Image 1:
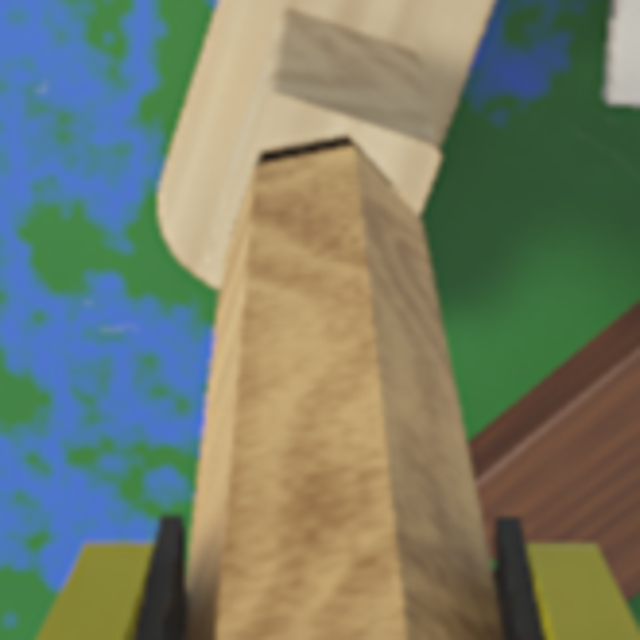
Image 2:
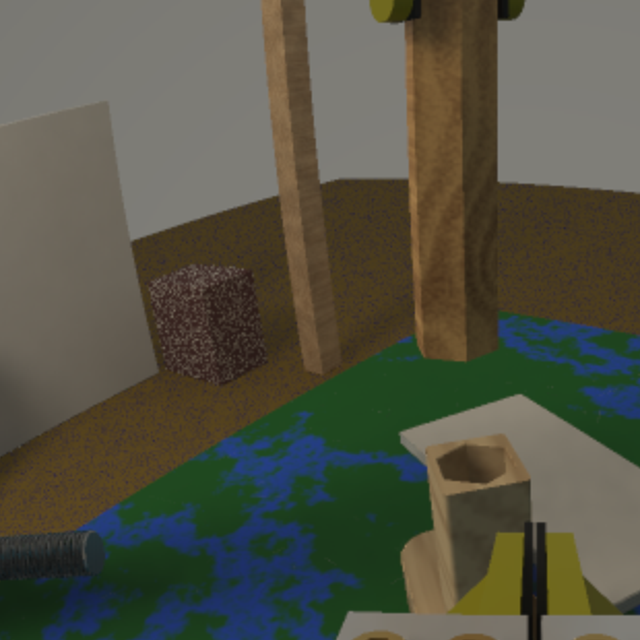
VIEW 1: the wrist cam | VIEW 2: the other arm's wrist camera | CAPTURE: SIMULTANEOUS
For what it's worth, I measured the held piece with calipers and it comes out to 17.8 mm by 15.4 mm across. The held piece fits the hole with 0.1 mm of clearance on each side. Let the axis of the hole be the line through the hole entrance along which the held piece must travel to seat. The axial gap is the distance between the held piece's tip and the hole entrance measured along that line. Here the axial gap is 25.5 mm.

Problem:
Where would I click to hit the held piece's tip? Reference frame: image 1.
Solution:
[322, 237]

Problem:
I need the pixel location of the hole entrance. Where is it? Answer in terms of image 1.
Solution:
[320, 216]

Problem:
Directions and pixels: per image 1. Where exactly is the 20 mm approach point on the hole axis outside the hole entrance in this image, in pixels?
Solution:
[317, 276]

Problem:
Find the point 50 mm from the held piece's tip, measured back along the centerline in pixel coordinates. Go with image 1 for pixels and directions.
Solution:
[331, 480]

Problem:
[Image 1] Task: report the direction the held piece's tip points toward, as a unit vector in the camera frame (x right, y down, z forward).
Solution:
[0.00, -0.38, 0.93]

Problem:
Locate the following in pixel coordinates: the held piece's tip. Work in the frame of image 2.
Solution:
[456, 345]

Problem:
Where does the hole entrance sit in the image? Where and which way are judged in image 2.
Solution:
[475, 462]

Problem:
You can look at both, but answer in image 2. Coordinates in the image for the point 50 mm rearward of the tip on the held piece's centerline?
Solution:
[451, 102]

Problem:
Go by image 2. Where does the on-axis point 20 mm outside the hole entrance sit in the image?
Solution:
[470, 378]

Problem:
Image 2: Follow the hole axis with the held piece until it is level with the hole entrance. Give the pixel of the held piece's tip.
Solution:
[464, 451]

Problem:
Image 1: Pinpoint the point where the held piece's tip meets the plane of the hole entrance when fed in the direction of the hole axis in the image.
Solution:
[325, 166]

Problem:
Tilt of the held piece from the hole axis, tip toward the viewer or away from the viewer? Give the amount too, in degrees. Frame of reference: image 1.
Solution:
toward, 1.4 deg

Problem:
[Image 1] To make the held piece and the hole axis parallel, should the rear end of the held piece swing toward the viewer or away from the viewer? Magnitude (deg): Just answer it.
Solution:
toward, 1.4 deg

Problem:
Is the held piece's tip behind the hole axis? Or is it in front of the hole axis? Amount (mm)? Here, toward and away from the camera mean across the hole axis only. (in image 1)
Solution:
in front, 5 mm

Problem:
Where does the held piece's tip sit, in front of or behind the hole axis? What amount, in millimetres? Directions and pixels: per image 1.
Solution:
in front, 5 mm

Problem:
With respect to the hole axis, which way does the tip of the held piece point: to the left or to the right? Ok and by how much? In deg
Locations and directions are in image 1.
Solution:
left, 1.4 deg
